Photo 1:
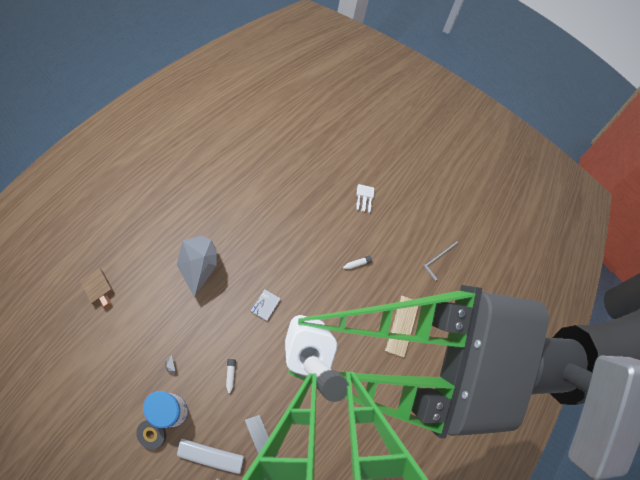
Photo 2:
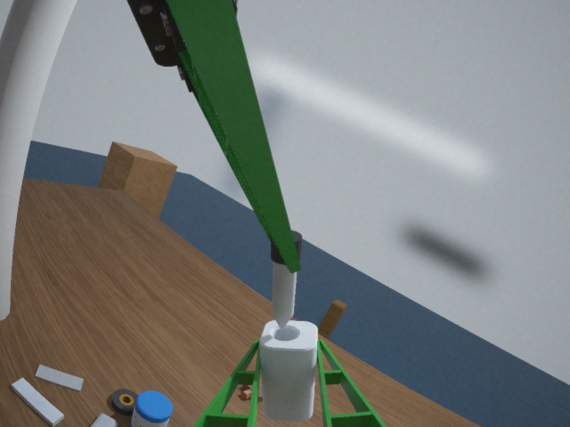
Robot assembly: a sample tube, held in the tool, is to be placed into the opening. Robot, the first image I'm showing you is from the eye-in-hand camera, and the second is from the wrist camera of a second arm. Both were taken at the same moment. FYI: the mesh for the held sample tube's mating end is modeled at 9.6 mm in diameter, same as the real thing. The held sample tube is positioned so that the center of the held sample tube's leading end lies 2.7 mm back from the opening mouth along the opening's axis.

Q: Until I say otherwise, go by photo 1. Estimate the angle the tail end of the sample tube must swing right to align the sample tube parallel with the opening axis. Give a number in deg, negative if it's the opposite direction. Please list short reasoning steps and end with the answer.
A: Tip at [308, 361]
30 mm back along its center line: [324, 377]
If it were straight, that would be at [313, 379]
The difference has a component of 10.9 px right
At about 2.21 px/mm, that's 10.9 / 2.21 = 4.9 mm
Its tail end leans asin(4.9 / 30) = 9° that way, so its tip points left
Final answer: -9
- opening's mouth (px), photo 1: [310, 357]
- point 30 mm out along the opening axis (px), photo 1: [315, 375]
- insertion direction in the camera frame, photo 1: [-0.11, 0.05, 0.99]
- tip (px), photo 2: [281, 326]
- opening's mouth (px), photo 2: [285, 332]
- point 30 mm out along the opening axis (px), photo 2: [284, 272]
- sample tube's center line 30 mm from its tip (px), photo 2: [284, 271]
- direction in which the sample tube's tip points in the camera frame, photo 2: [-0.05, 0.93, 0.36]
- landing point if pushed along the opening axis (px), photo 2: [281, 331]
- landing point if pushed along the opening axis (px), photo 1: [308, 359]
